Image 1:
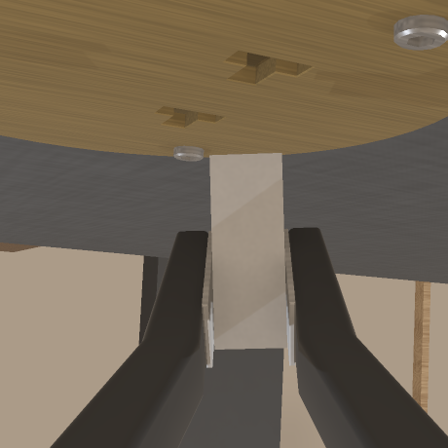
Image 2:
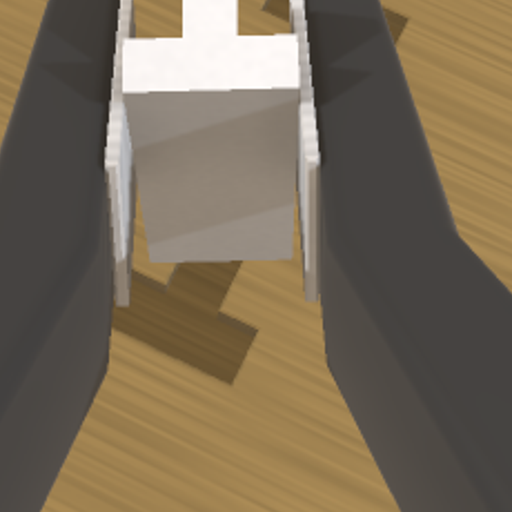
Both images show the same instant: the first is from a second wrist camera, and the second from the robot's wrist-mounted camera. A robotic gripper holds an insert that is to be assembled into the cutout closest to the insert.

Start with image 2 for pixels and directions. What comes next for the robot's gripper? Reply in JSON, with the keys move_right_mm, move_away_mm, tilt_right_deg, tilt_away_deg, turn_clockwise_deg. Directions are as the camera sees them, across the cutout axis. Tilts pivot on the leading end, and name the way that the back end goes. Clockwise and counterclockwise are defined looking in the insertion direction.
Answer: {"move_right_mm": -0.7, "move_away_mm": -3.3, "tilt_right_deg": 5, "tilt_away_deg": -3, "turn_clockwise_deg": 27}
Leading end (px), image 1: x=246, y=159
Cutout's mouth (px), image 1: x=258, y=71
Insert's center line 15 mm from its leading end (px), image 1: x=249, y=262
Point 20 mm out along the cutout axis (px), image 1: x=252, y=210
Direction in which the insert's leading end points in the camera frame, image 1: [-0.03, -1.00, 0.02]
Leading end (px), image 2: x=219, y=195
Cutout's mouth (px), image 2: x=196, y=287
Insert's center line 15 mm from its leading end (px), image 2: x=214, y=104
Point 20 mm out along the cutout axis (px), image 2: x=208, y=200
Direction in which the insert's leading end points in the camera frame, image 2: [0.04, 0.46, 0.89]
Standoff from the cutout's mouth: 12 mm
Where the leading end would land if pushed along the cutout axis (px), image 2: x=211, y=248
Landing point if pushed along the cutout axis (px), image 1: x=250, y=78
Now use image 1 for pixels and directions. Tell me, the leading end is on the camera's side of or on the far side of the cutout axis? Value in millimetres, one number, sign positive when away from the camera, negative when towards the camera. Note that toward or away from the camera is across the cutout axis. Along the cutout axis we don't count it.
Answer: 3
